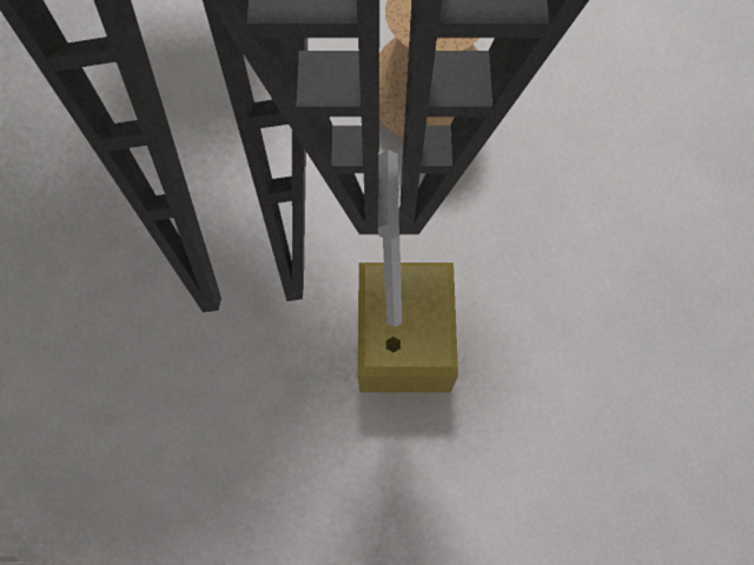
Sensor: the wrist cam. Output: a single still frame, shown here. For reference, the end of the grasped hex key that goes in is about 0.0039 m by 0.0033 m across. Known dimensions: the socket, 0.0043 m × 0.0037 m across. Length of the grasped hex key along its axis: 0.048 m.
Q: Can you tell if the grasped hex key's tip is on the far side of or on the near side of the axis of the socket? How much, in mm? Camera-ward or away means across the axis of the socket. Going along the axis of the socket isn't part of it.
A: far side, 1.1 mm

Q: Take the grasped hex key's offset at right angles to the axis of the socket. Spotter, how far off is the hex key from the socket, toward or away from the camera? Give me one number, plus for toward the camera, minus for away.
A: -1.1 mm

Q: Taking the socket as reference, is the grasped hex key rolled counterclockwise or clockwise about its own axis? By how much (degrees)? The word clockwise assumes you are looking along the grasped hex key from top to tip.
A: 0.0°

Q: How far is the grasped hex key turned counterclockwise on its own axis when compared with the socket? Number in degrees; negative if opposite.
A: 0.0

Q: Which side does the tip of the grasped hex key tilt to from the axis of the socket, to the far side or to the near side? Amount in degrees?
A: near side, 18.2°

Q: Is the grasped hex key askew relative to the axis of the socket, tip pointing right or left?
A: right

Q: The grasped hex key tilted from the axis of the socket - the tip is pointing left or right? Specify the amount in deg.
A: right, 3.9°
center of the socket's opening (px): (393, 344)
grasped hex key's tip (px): (394, 320)
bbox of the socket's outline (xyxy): [385, 336, 400, 352]
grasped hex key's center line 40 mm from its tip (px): (389, 190)
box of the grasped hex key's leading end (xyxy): [387, 314, 402, 327]
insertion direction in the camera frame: [0.00, 0.36, 0.93]
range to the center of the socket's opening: 17.6 cm
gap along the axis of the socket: 15.4 mm
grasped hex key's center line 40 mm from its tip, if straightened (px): (399, 249)
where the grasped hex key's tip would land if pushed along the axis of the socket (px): (393, 340)
